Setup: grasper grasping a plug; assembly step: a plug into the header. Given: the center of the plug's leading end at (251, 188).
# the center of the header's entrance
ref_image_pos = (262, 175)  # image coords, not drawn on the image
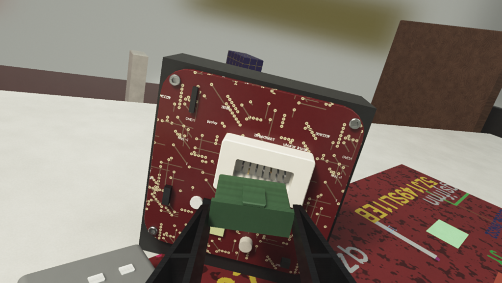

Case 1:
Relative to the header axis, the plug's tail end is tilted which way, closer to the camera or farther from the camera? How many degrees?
0.9 deg farther

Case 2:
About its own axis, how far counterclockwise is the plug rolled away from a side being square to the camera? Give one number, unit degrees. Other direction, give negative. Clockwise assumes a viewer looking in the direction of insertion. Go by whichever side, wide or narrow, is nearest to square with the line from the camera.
-9.4

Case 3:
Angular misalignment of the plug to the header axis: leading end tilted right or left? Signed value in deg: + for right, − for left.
-5.6

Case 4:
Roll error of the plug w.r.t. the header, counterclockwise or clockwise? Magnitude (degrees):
3.2 deg counterclockwise

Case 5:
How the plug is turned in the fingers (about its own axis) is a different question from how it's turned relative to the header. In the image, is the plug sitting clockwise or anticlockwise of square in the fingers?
clockwise

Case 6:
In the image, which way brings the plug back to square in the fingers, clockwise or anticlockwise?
anticlockwise

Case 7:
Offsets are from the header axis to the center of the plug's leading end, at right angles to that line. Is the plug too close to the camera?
Yes.

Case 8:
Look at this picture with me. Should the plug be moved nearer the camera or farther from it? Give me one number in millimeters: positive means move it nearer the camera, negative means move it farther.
-1.5 mm

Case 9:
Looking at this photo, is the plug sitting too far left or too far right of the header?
It's sitting too far left.

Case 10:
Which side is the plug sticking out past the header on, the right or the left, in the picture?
left

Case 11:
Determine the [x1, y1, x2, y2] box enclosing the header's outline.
[231, 158, 294, 192]

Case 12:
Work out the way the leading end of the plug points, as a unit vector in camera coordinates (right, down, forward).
[0.00, -0.34, 0.94]

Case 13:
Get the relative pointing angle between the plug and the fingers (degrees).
0.0

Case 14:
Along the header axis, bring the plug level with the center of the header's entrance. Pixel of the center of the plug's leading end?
(254, 170)
